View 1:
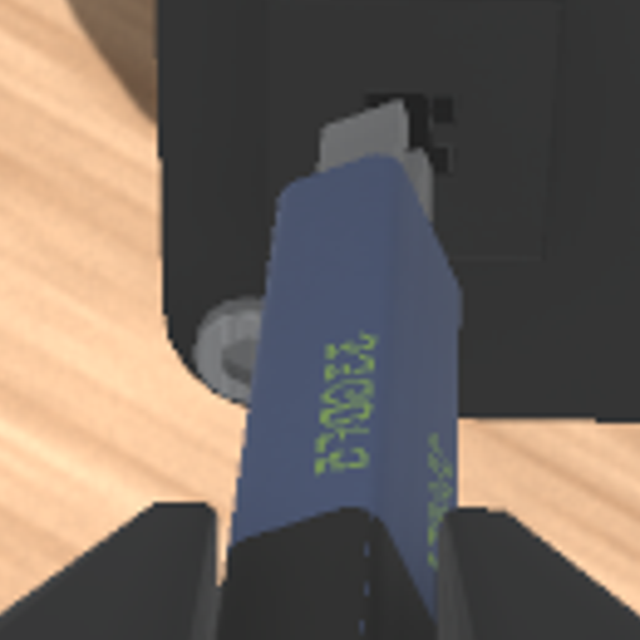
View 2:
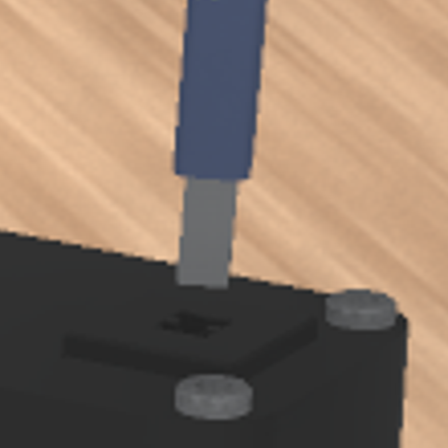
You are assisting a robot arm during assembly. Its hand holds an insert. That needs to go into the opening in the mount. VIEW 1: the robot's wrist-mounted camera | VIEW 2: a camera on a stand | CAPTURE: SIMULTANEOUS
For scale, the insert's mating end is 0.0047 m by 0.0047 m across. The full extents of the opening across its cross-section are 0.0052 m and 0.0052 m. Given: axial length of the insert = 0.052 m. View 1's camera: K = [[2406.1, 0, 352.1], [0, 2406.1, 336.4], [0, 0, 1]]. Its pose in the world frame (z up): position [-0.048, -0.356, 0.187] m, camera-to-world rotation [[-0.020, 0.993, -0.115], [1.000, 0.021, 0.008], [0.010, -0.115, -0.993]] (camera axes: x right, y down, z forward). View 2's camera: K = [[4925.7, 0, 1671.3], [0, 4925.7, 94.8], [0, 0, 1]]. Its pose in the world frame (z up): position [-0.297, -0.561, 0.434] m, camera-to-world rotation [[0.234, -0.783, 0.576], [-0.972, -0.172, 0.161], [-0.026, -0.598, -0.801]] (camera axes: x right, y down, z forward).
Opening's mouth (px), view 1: (409, 136)
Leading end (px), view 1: (377, 146)
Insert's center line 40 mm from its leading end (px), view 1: (343, 582)
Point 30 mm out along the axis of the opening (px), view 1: (418, 428)
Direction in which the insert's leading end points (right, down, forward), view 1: [0.04, -0.53, 0.85]
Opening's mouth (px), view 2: (192, 323)
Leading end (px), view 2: (203, 277)
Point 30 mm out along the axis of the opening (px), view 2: (209, 21)
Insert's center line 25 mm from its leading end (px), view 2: (225, 26)
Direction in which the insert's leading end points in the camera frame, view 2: [-0.16, 0.95, 0.27]
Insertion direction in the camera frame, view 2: [-0.13, 0.96, 0.25]
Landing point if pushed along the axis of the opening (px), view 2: (200, 334)
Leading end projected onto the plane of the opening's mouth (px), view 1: (377, 100)
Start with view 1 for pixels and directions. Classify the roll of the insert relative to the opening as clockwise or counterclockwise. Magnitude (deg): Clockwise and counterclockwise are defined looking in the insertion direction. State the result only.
Counterclockwise, 24°
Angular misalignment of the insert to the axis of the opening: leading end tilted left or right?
Right
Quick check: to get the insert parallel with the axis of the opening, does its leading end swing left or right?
Left
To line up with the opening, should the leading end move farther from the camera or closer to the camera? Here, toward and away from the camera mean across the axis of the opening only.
Farther
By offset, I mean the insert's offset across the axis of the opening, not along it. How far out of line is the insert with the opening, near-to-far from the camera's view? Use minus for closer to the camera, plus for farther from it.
-2.4 mm
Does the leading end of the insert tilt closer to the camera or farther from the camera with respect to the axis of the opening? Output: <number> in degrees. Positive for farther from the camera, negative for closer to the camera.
1
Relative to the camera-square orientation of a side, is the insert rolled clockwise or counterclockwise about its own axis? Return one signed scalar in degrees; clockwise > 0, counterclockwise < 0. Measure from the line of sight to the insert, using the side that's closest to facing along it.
-27
